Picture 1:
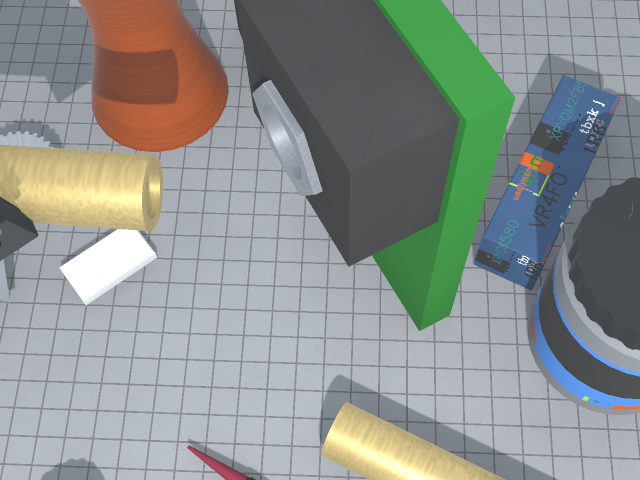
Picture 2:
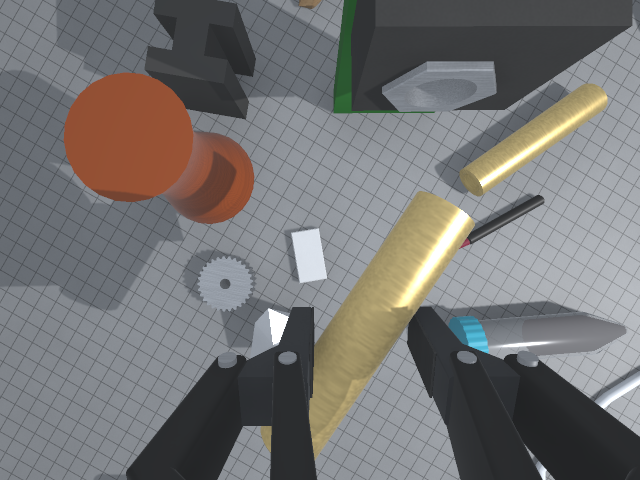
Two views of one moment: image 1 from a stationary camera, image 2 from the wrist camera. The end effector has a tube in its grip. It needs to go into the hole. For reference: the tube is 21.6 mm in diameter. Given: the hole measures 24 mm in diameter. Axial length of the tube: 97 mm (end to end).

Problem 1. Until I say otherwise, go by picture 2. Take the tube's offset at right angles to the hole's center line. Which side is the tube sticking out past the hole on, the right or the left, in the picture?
right
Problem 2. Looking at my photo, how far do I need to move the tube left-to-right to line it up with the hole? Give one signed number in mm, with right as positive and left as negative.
-1.7 mm
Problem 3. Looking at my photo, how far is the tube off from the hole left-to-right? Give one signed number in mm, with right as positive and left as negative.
+1.7 mm
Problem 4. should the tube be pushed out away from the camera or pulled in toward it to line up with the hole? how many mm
pushed out away from the camera, 4.9 mm
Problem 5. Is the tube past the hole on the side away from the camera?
No
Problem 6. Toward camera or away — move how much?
4.9 mm away from the camera.
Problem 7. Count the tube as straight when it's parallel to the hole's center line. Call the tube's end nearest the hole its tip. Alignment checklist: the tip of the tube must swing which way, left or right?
left
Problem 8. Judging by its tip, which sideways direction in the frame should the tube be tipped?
Left
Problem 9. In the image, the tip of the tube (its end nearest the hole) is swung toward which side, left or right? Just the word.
right
